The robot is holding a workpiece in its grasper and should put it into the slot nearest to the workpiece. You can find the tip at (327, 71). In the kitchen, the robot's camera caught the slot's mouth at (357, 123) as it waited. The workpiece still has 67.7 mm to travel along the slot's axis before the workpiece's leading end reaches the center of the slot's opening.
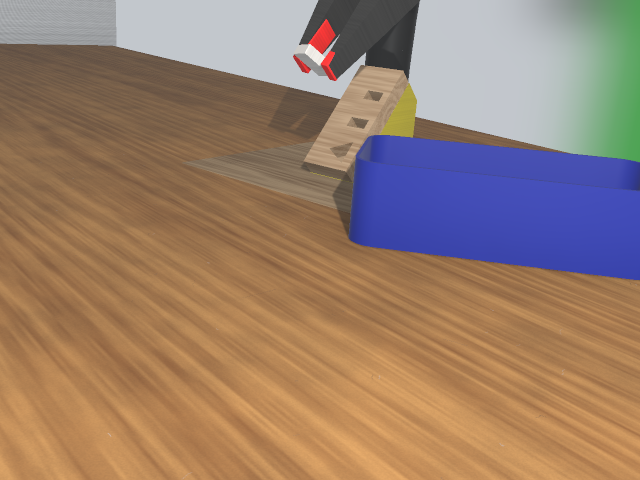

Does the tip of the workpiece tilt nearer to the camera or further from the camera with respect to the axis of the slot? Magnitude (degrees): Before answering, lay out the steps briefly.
If it were straight, the workpiece would be seen about 50° from end-on
It's seen about 62° from end-on
Its rear end leans 62 - 50 = 12° further from the camera, so its tip points nearer to the camera
=> 12° nearer

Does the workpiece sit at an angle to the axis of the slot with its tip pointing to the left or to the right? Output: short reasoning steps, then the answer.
Tip at (327, 71)
30 mm back along its center line: (302, 49)
If it were straight, that would be at (313, 45)
The difference has a component of 11.4 px to the left
At about 1.28 px/mm, that's 11.4 / 1.28 = 8.9 mm
Its rear end leans asin(8.9 / 30) = 17° that way, so its tip points to the right
=> Right
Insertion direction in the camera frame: [0.39, 0.50, 0.78]
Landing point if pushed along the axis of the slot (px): (356, 123)
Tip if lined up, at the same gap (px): (328, 71)
